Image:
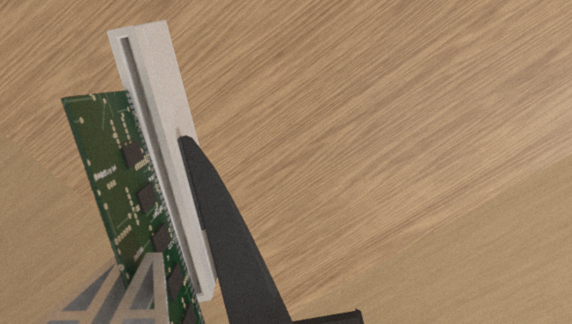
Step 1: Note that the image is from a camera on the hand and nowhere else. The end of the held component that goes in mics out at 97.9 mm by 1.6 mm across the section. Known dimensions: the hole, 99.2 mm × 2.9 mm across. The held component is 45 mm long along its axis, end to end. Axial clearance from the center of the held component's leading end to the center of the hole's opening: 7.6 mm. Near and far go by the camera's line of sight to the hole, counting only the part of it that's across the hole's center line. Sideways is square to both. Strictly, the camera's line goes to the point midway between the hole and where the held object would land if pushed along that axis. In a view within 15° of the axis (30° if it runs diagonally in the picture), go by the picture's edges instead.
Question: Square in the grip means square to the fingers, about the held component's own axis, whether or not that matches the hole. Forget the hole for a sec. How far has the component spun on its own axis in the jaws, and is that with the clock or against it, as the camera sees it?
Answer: 16 degrees against the clock
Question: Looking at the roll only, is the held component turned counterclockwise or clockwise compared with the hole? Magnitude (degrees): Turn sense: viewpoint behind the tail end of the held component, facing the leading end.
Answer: counterclockwise, 5°
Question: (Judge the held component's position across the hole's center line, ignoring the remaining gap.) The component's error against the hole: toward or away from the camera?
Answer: Away
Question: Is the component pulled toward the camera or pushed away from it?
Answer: pushed
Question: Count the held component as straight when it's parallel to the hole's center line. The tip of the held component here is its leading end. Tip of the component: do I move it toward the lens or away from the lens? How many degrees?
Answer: Toward the lens, 9°
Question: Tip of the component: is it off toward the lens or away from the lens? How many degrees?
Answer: Away from the lens, 9°
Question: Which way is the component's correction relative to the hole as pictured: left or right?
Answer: Left
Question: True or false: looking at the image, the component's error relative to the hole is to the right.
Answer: True
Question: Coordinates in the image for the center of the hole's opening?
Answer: [163, 176]
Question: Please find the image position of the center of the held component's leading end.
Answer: [171, 225]
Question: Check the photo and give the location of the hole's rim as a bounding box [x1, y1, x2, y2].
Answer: [119, 41, 200, 292]
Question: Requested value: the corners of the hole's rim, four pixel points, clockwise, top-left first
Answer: [119, 42], [128, 41], [200, 291], [193, 292]
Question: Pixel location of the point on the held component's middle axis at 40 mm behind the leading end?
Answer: [134, 277]
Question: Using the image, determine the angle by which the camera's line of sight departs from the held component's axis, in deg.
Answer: 23°
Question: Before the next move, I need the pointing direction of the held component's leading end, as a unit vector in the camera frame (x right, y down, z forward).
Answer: [-0.02, -0.09, 1.00]
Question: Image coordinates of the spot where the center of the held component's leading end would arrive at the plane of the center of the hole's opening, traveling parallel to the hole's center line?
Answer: [176, 215]
